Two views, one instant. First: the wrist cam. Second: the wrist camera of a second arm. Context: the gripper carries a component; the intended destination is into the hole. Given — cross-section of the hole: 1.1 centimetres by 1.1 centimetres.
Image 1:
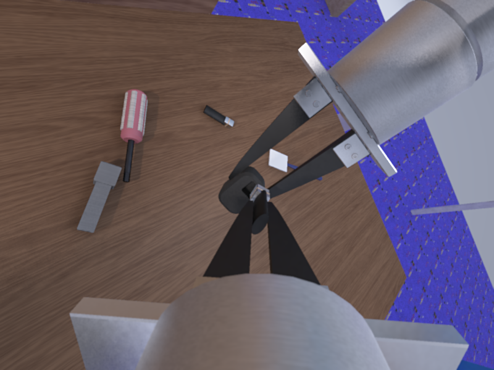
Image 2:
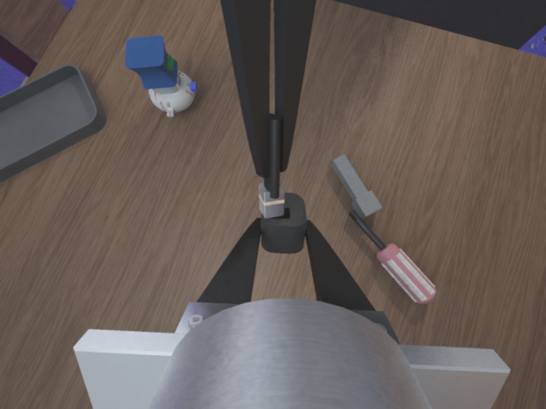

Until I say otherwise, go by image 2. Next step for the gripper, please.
Twist the component 19 degrees clockwise, as seen from its tail end. Shift the component 4.1 mm right and 4.7 mm away from the camera. Then guide it straight in.
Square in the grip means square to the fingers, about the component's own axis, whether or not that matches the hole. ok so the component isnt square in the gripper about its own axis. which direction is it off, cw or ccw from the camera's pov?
cw
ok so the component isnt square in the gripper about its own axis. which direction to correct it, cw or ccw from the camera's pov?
ccw
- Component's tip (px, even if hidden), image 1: (259, 192)
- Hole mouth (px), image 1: (251, 190)
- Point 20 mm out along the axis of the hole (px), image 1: (249, 201)
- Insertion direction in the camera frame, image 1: [0.07, -0.32, 0.94]
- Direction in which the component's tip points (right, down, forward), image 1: [0.05, -0.34, 0.94]
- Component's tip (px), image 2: (271, 212)
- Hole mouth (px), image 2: (279, 212)
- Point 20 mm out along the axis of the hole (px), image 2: (281, 177)
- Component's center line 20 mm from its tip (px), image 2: (271, 175)
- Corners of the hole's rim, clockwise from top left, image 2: (269, 206), (289, 207), (290, 218), (268, 217)
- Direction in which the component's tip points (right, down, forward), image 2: [0.00, 0.87, 0.49]
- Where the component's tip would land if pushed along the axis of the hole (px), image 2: (271, 216)
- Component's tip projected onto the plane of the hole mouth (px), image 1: (259, 191)
